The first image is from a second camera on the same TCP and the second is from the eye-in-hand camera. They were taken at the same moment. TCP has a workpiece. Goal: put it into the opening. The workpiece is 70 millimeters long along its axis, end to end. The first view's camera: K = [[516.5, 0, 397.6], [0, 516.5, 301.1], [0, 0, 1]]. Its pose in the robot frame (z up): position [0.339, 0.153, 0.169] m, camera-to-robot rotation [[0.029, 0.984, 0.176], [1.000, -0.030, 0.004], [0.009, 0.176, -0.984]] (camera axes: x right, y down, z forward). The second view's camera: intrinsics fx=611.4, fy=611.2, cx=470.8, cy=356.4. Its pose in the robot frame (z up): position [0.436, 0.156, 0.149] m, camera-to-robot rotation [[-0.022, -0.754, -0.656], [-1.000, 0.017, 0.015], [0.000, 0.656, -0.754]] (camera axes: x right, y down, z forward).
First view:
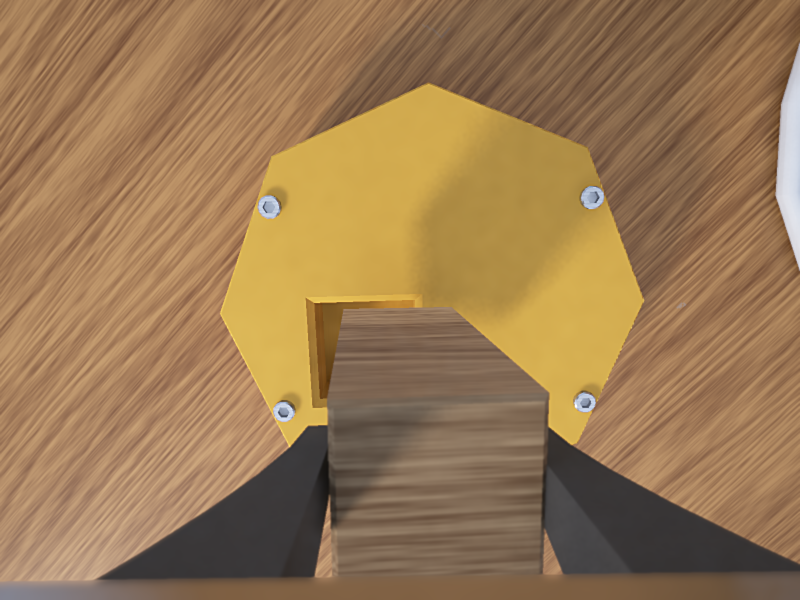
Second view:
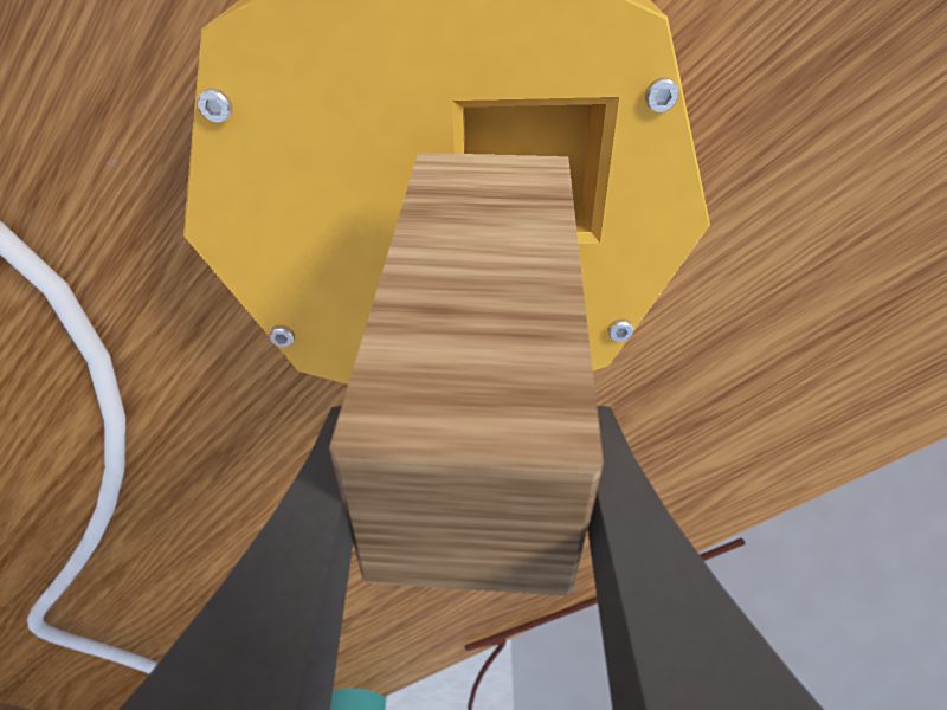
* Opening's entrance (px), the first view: (366,352)
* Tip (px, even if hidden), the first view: (398,359)
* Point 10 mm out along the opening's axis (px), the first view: (364,362)
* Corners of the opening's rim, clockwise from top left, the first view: (313,304), (415,301), (417,398), (318,401)
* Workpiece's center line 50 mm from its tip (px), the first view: (421,438)
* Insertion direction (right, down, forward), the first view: [-0.01, -0.18, 0.98]
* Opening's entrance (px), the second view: (531,177)
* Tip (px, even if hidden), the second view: (491,219)
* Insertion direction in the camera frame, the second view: [0.00, -0.66, 0.75]
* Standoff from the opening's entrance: 14 mm
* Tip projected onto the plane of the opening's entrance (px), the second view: (489,186)
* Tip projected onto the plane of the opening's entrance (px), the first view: (397,345)

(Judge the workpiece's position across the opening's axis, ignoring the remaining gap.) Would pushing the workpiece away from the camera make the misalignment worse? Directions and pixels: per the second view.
Yes

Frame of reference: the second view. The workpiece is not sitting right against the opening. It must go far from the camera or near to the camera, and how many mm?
Near to the camera, by 1 mm.

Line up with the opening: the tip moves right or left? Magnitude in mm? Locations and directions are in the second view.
Right, 9 mm

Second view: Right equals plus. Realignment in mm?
9 mm

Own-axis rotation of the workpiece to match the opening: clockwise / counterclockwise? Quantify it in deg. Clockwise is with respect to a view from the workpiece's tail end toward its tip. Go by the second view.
Counterclockwise, 1.3°

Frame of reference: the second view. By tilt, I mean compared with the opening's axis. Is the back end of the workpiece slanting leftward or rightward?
It slants leftward.

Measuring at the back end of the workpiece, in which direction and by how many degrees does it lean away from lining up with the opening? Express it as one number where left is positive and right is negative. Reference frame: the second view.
+4.0°

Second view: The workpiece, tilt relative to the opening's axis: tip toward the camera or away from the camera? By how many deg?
Toward, 1.2°
